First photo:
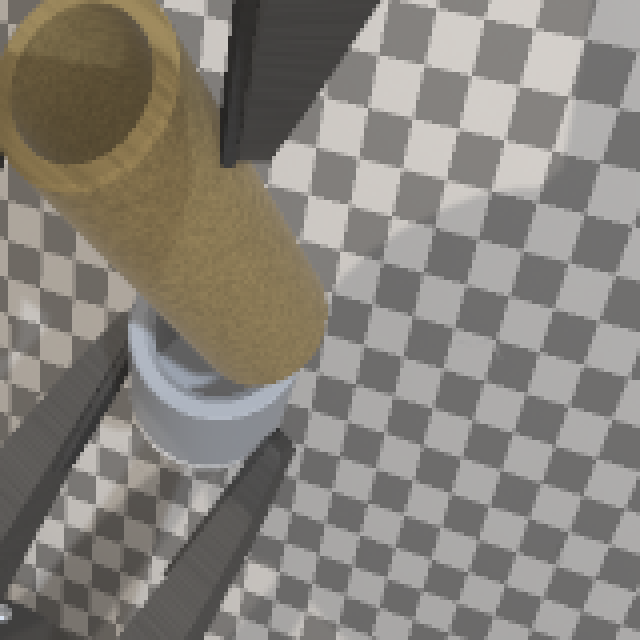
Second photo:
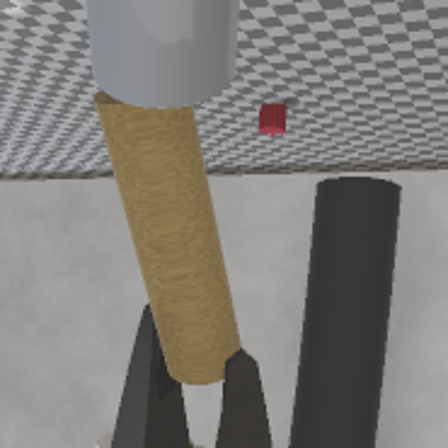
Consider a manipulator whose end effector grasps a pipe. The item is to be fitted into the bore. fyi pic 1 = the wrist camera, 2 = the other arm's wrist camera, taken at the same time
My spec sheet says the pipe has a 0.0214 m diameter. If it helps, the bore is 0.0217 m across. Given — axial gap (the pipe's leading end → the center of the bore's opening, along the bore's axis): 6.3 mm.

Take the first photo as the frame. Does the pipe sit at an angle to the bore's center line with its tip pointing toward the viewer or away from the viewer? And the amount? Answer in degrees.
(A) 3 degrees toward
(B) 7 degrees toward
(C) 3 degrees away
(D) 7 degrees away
D

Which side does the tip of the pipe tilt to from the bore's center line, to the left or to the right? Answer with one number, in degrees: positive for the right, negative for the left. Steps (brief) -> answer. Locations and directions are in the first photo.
Tip at [262, 319]
50 mm back along its center line: [164, 193]
If it were straight, that would be at [302, 159]
The difference has a component of 129.2 px to the left
At about 8.09 px/mm, that's 129.2 / 8.09 = 16.0 mm
Its rear end leans asin(16.0 / 50) = 19° that way, so its tip points to the right
=> +19
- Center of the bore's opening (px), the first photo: [218, 329]
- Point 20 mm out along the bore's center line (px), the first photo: [226, 278]
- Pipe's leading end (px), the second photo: [139, 86]
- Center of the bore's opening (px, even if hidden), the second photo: [163, 69]
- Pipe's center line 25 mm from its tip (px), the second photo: [164, 189]
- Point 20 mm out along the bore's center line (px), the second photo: [165, 148]
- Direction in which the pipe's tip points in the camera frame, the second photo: [-0.23, -0.81, -0.54]
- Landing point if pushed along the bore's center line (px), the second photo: [138, 60]
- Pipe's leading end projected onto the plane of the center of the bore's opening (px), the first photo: [258, 334]

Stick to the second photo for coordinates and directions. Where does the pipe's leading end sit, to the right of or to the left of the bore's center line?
Left

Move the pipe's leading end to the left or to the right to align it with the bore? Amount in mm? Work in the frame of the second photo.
5.4 mm right
